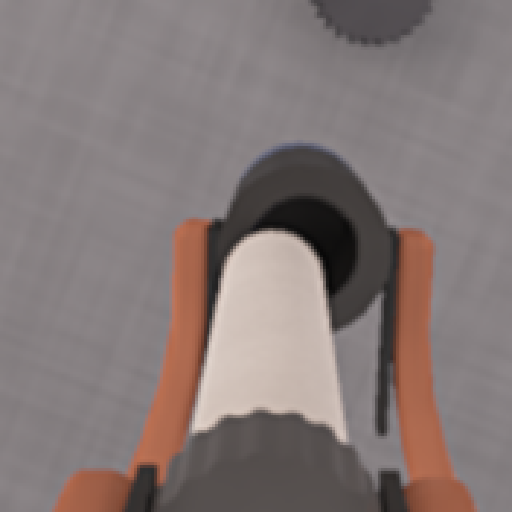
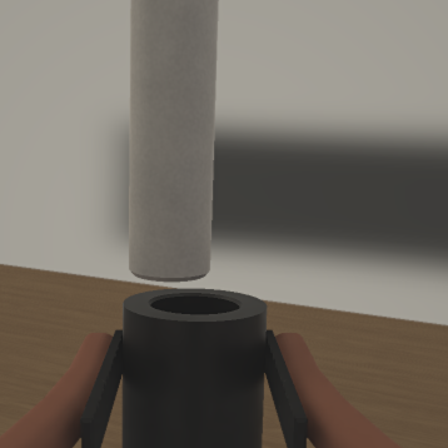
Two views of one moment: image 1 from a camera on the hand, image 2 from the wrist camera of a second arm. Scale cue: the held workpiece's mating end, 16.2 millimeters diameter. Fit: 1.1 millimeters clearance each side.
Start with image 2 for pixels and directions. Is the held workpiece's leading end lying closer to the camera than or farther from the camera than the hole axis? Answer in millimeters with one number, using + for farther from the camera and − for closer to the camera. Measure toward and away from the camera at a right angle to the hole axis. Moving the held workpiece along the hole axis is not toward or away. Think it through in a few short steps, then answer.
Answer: Leading end at [169, 273], hole at [195, 302]
Gap along the axis ≈ 6.8 mm
Pushed straight in, it lands at [168, 306]
Its miss has a component of 4.2 px closer to the camera
Scale that way ≈ 1.14 px/mm
Offset = 4.2 / 1.14 = 3.7 mm
So: -3.7
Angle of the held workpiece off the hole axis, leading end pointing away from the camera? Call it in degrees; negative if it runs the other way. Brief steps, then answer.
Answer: If it were straight, the held workpiece would be seen about 80° from end-on
It's seen about 77° from end-on
Its tail end leans 80 - 77 = 3° closer to the camera, so its leading end points farther from the camera
So: 3
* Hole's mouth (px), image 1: [304, 251]
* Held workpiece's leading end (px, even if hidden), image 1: [272, 278]
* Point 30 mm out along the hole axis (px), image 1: [308, 280]
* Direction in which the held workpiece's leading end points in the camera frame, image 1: [0.00, -0.17, 0.98]
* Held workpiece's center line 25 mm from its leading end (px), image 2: [171, 146]
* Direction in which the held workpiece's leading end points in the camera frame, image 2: [-0.03, 0.99, 0.16]
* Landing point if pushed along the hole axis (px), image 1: [272, 272]
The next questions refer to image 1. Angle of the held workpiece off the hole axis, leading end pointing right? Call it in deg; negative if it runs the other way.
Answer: 0
